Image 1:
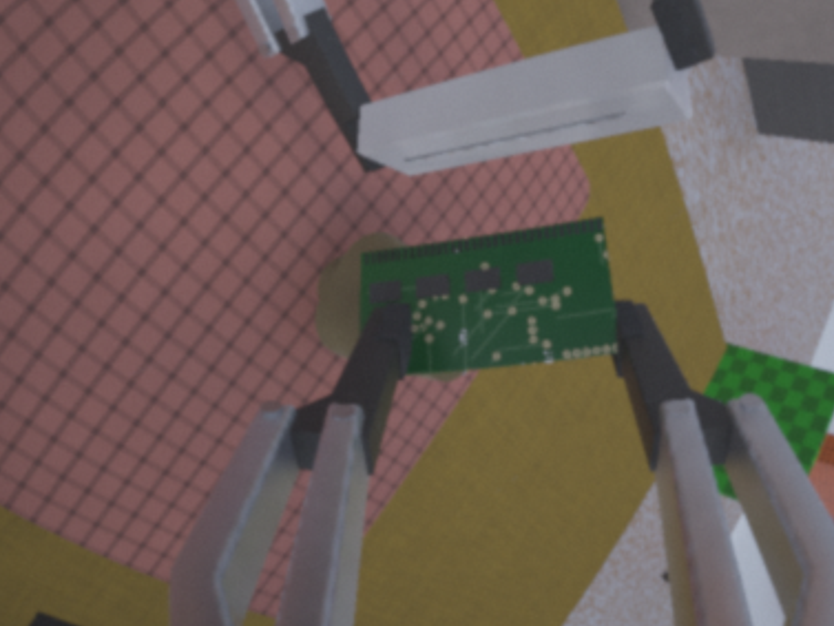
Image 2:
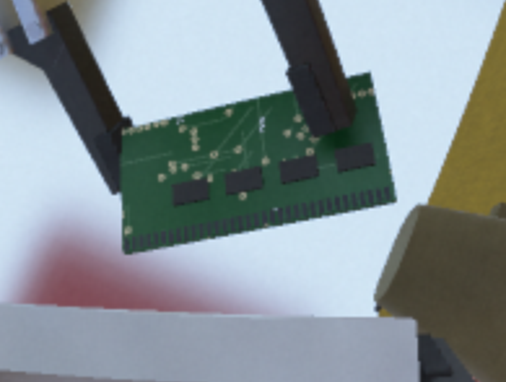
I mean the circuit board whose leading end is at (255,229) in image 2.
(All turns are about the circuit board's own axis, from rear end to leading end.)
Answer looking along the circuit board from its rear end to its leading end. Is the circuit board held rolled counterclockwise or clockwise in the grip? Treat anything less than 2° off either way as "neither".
Counterclockwise
